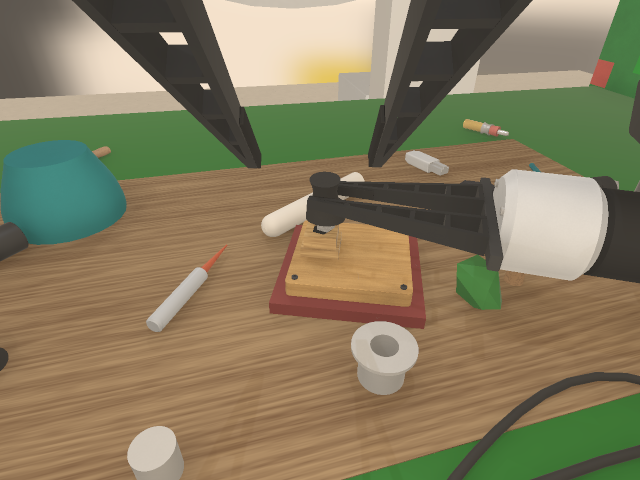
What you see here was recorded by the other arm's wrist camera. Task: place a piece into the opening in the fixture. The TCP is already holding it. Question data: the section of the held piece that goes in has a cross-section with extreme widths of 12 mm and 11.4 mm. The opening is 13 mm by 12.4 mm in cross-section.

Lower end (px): (325, 226)
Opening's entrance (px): (321, 229)
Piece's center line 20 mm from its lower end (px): (325, 202)
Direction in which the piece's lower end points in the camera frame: [0.02, 0.76, 0.65]
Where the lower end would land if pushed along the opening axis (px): (325, 229)
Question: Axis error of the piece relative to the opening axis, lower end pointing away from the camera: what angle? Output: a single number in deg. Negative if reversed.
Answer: 7
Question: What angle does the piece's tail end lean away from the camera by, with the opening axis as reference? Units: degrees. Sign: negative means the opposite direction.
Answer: -7
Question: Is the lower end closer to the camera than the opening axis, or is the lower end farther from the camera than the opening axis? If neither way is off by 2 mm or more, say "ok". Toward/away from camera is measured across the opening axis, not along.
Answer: ok
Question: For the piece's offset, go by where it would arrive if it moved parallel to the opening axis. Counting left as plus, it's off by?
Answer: -2.4 mm
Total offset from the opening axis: 2.4 mm
